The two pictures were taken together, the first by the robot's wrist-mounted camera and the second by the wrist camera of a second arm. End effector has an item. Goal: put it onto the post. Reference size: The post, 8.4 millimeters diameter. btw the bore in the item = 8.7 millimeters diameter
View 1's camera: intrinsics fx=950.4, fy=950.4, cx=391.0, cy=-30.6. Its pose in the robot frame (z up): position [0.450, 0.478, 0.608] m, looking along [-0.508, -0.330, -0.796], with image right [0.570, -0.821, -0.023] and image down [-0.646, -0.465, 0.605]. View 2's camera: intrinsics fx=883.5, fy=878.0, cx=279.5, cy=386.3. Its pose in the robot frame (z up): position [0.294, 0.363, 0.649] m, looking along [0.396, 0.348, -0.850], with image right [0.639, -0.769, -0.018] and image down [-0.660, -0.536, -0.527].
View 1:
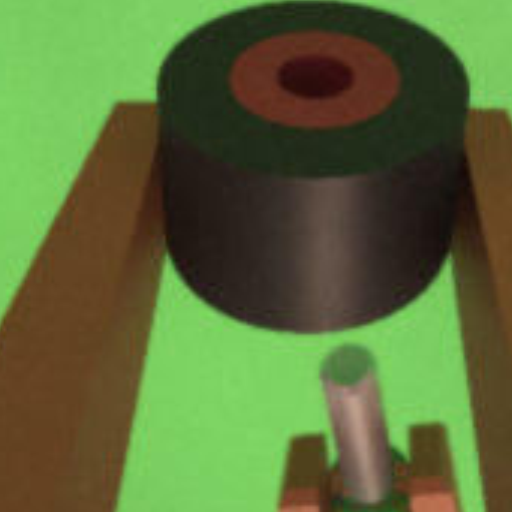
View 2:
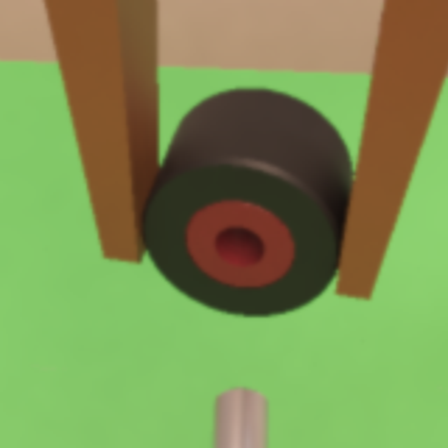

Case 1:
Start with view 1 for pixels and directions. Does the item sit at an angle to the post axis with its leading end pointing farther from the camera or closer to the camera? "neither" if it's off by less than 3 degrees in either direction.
closer
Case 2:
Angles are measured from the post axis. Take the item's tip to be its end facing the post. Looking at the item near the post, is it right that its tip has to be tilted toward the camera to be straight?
No
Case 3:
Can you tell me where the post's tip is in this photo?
(347, 365)
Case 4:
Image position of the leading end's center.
(310, 224)
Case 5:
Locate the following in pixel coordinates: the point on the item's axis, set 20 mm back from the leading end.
(314, 90)
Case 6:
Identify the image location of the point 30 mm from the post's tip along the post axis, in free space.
(319, 222)
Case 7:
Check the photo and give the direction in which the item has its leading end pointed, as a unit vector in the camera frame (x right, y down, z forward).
[-0.06, 0.88, 0.46]
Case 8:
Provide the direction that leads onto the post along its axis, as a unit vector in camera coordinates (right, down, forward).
[0.09, 0.82, 0.56]
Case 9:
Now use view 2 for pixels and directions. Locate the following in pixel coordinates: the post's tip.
(241, 399)
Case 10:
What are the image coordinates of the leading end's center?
(239, 247)
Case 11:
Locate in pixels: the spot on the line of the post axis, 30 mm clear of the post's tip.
(245, 253)
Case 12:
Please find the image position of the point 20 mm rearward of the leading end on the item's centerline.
(258, 178)
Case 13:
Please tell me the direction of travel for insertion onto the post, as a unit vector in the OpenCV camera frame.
[0.00, 0.82, -0.57]
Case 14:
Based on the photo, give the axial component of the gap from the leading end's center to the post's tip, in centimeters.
3.07 cm
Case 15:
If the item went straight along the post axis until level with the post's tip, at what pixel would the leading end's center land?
(234, 395)
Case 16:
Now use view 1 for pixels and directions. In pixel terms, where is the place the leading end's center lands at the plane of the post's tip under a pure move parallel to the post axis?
(340, 371)
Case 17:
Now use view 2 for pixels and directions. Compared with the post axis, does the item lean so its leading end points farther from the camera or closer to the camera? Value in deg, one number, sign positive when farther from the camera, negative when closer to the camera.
-6
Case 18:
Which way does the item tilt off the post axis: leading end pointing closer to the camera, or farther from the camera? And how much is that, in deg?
closer, 6 degrees
